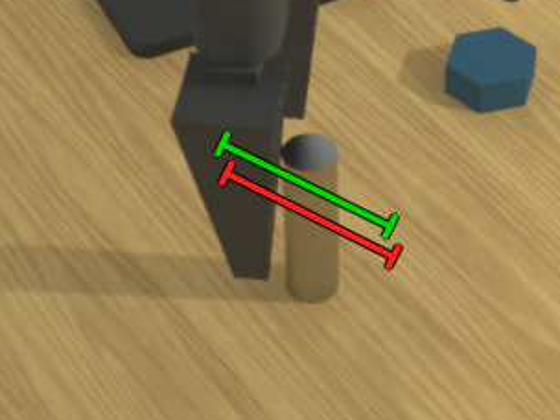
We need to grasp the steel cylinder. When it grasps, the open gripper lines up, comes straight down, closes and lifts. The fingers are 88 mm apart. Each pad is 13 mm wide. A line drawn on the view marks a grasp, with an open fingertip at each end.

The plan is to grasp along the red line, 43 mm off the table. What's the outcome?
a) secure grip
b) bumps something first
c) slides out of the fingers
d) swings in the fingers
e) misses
a
